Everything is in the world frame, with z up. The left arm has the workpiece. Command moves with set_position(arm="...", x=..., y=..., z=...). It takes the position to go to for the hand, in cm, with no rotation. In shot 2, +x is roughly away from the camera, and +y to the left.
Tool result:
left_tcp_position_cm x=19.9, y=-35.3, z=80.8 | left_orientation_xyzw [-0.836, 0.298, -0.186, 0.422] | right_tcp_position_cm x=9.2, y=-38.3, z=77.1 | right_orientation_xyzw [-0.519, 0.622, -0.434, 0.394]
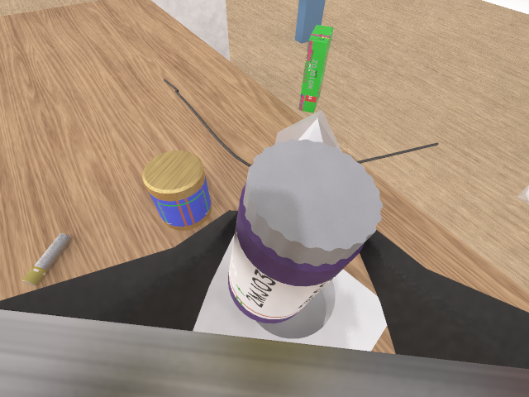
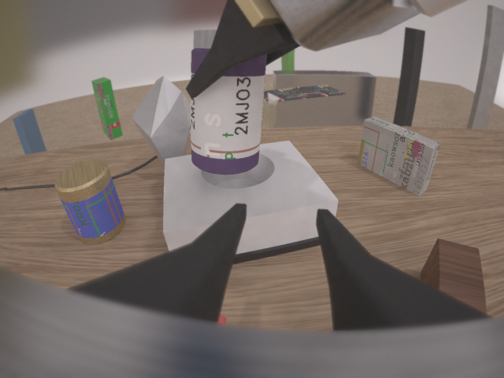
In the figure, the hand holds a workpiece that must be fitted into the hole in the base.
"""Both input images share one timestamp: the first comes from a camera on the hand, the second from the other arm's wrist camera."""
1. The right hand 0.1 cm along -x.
set_position(arm="right", x=9.1, y=-38.3, z=77.1)
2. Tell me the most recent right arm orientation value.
[-0.519, 0.622, -0.434, 0.394]
